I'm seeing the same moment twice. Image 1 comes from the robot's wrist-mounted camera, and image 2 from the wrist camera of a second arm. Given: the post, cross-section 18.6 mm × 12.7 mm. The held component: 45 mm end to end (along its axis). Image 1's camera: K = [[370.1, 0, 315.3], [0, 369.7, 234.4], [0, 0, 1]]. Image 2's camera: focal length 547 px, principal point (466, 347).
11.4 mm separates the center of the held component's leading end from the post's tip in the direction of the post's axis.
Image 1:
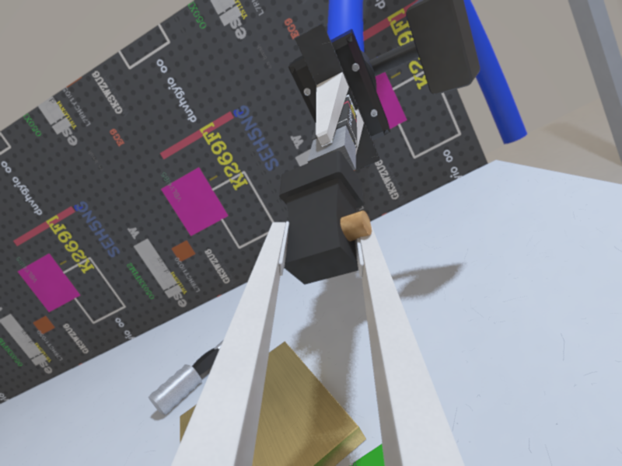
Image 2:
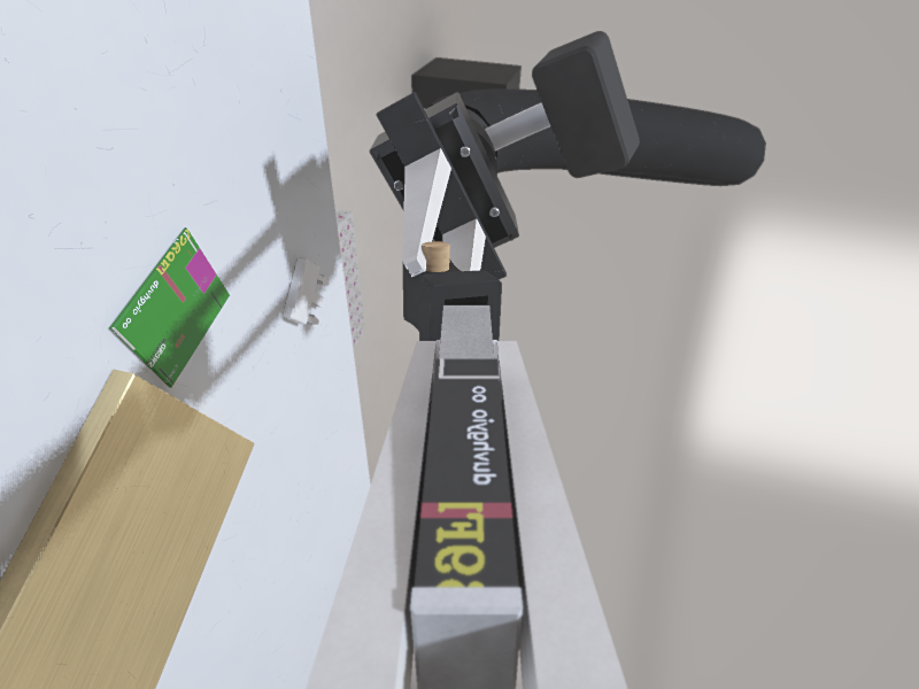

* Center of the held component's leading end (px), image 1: (322, 179)
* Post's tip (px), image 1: (331, 165)
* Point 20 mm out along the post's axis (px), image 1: (328, 184)
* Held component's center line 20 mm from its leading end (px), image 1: (321, 214)
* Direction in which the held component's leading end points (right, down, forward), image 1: [0.02, -0.81, 0.59]
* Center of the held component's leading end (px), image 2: (465, 328)
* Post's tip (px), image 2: (466, 334)
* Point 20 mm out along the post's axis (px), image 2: (466, 304)
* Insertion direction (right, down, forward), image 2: [0.00, 0.50, -0.87]
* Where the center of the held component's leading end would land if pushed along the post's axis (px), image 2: (465, 346)
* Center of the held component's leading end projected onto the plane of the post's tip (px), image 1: (323, 169)

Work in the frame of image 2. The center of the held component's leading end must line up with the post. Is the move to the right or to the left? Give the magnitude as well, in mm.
0.2 mm right

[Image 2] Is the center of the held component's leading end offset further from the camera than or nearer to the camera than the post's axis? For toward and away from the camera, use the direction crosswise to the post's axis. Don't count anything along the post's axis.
Further

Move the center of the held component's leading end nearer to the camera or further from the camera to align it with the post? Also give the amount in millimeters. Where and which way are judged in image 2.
3.9 mm nearer

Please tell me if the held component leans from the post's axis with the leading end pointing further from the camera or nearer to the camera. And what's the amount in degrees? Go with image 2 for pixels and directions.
6° nearer

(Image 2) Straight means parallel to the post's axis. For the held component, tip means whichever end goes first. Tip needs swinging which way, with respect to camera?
Away from the camera.

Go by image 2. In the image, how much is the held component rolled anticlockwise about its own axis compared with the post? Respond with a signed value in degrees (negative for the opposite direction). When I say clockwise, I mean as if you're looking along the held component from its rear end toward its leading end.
3

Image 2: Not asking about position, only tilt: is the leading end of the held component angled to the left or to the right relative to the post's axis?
Right

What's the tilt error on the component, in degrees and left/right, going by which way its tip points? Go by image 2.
20° right

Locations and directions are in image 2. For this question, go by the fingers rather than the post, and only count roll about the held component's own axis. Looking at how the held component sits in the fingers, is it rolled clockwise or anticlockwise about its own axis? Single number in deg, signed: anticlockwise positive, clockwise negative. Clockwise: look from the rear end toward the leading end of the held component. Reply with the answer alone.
30
